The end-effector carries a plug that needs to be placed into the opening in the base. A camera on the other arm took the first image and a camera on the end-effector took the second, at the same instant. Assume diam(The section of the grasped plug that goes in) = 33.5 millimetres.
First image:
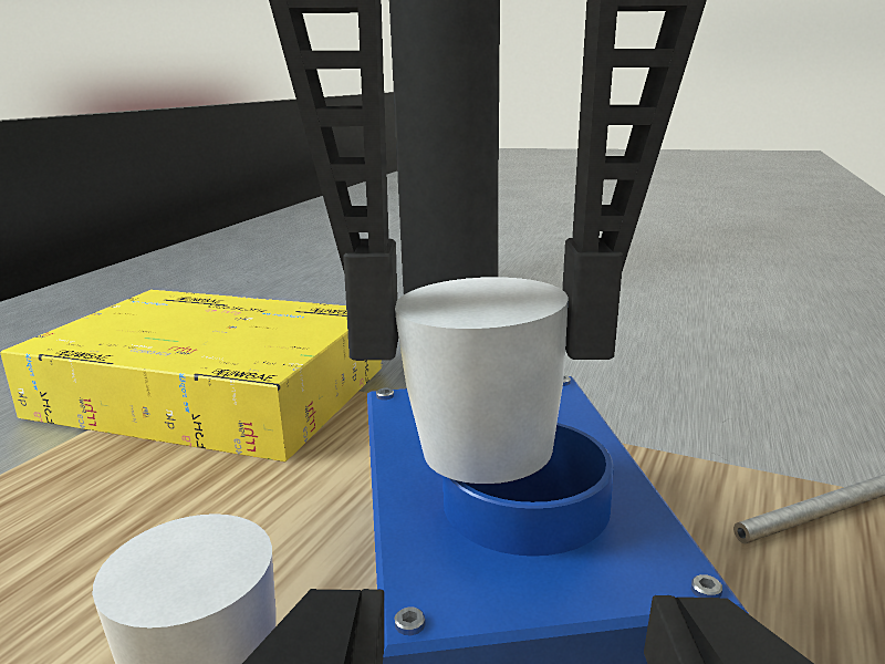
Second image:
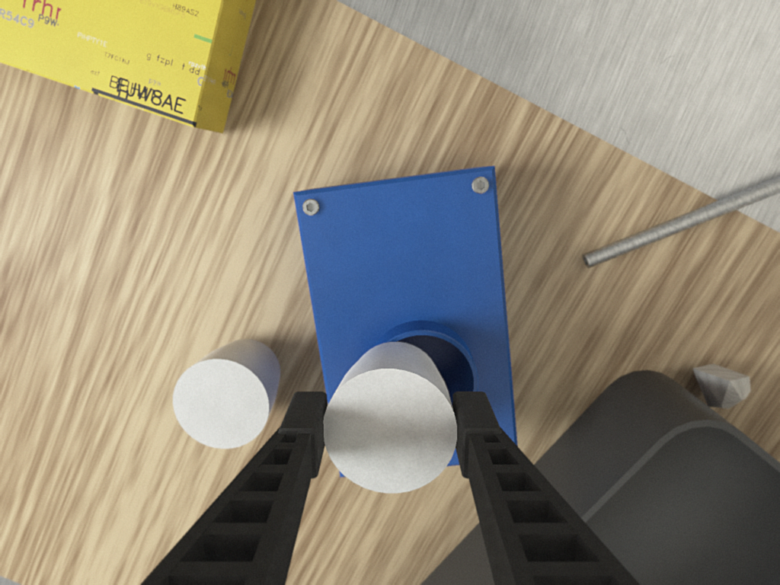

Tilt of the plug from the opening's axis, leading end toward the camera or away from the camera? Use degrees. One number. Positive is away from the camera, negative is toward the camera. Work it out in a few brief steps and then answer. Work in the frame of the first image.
If it were straight, the plug would be seen about 60° from end-on
It's seen about 61° from end-on
Its rear end leans 61 - 60 = 1° away from the camera, so its leading end points toward the camera
Answer: -1
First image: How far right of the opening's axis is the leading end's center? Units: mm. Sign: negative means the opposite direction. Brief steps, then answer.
Leading end at [487, 449], opening at [526, 457]
Gap along the axis ≈ 1.7 mm
Pushed straight in, it lands at [487, 455]
Its miss has a component of 39.0 px left
Scale that way ≈ 4.53 px/mm
Offset = 39.0 / 4.53 = 8.6 mm
Answer: -8.6
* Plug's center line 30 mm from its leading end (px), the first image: [481, 321]
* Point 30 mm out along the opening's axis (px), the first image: [529, 330]
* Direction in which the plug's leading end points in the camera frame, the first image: [0.06, 0.94, 0.33]
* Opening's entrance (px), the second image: [421, 384]
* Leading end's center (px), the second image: [395, 383]
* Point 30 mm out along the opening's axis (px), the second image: [426, 427]
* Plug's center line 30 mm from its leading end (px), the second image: [390, 424]
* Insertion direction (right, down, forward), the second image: [0.02, -0.22, 0.97]
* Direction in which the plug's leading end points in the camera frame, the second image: [0.06, -0.21, 0.98]
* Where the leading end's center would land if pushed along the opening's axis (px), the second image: [396, 381]
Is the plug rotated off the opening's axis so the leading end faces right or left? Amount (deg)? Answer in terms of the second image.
Right, 2°
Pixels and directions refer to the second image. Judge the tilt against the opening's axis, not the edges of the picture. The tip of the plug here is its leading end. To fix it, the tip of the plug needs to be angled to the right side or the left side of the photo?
It needs to be angled to the left side.
